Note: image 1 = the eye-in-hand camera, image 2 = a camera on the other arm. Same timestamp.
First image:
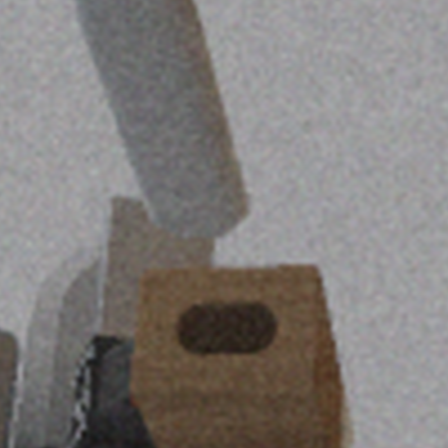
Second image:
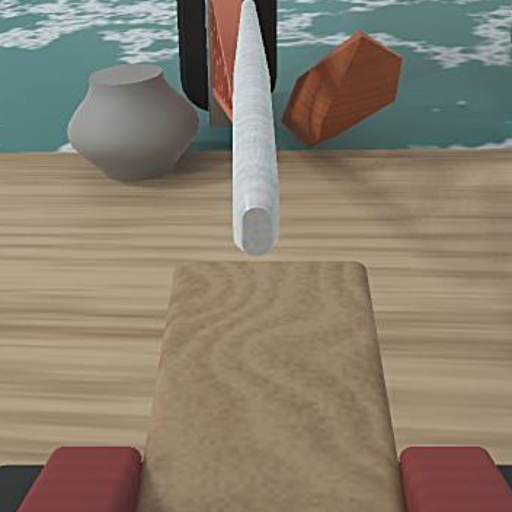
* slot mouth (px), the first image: (226, 328)
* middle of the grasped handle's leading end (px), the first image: (204, 224)
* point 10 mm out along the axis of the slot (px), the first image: (215, 294)
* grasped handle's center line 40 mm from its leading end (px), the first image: (140, 25)
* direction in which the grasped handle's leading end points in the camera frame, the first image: [0.06, 0.58, 0.81]
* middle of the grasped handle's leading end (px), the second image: (256, 232)
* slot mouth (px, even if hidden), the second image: (270, 360)
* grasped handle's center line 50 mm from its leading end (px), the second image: (250, 75)
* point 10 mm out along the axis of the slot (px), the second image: (270, 300)
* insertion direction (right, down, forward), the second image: [0.00, 0.53, -0.85]
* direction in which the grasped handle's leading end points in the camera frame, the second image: [0.03, 0.54, -0.84]
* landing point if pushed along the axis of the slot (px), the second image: (253, 366)
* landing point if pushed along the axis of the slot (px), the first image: (232, 315)
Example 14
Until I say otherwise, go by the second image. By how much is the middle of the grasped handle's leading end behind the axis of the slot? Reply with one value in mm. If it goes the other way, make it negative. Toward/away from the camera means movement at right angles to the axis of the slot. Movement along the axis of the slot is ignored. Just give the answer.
0.7
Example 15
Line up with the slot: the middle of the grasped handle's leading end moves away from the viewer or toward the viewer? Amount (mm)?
toward, 0.7 mm
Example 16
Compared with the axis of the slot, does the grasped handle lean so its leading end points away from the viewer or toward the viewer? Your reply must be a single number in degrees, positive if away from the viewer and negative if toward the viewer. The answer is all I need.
1
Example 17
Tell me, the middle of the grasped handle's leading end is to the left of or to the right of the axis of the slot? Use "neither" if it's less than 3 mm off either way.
neither
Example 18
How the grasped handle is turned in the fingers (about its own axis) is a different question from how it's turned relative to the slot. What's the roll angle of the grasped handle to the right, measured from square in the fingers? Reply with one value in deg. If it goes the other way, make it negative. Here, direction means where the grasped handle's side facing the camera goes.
0
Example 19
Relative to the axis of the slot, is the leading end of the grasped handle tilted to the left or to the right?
right
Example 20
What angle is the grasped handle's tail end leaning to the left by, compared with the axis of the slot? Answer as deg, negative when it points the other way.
2
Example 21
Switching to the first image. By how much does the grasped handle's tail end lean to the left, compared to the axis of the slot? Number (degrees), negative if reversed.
0
